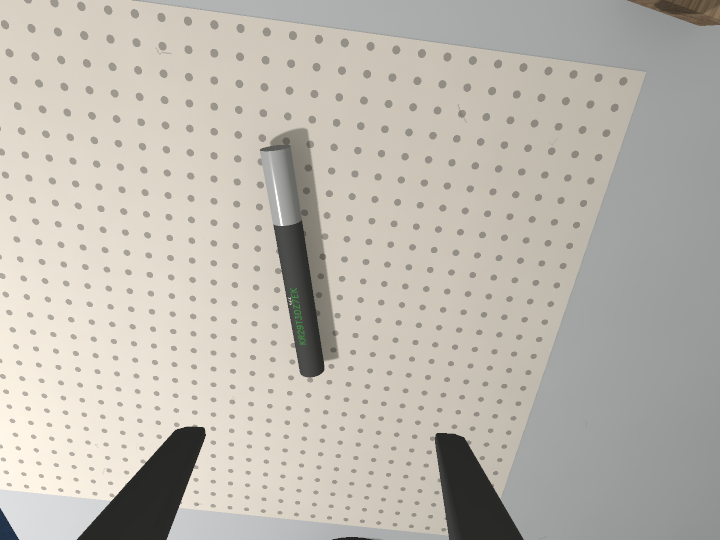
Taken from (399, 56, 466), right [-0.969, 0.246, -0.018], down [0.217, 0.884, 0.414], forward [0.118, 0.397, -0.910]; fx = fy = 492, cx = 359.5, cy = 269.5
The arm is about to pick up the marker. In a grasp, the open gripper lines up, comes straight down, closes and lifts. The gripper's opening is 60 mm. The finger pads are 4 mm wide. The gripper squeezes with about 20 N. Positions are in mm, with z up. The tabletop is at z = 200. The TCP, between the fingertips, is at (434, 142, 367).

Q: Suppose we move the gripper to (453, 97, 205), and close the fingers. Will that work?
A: Yes.

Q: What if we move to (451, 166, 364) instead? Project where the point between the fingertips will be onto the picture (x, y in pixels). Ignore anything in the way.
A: (286, 496)

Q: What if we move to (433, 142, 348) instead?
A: (327, 388)

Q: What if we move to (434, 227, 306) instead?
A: (385, 478)
